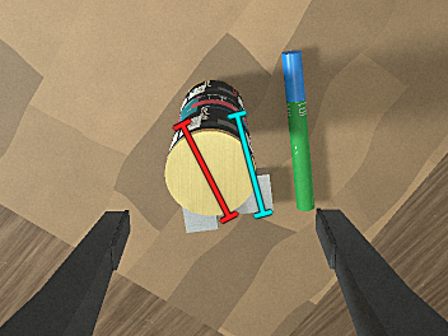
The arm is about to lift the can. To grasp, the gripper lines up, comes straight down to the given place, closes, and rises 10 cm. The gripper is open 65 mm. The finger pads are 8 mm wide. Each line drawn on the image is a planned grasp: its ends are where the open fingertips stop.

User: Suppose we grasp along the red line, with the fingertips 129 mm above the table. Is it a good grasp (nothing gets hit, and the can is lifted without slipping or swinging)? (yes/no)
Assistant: yes
